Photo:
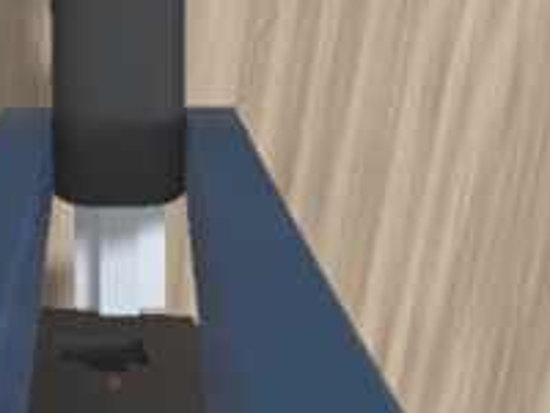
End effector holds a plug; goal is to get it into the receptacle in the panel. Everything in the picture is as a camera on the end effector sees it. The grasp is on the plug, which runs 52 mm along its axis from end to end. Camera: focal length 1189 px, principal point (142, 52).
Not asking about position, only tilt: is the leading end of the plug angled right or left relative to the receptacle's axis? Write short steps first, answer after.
Leading end at (120, 298)
30 mm back along its center line: (118, 80)
If it were straight, that would be at (156, 84)
The difference has a component of 38.0 px left
At about 7.79 px/mm, that's 38.0 / 7.79 = 4.9 mm
Its rear end leans asin(4.9 / 30) = 9° that way, so its leading end points right
Final answer: right
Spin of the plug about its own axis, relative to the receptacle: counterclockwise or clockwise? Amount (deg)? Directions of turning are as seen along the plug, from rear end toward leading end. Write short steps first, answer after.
Across its leading end, its midline runs from (77, 298) to (163, 298)
Matched to the receptacle, that would run from (77, 302) to (162, 294)
So it's rolled about 11° clockwise
Final answer: clockwise, 11°
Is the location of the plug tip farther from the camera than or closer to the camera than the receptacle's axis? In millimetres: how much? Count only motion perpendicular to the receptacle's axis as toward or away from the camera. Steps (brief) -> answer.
Leading end at (120, 298), receptacle at (101, 349)
Gap along the axis ≈ 5.4 mm
Pushed straight in, it lands at (114, 335)
Its miss has a component of 15.7 px farther from the camera
Scale that way ≈ 3.5 px/mm
Offset = 15.7 / 3.5 = 4.5 mm
Final answer: farther, 4.5 mm
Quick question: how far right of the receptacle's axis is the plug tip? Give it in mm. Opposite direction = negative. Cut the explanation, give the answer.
1.3
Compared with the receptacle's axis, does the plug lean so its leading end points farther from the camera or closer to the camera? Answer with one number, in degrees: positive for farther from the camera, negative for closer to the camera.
-1
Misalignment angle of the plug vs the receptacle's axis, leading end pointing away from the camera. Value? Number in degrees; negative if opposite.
-1
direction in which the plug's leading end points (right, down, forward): [0.00, 0.98, 0.21]
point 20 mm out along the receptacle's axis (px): (125, 207)
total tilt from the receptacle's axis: 9°
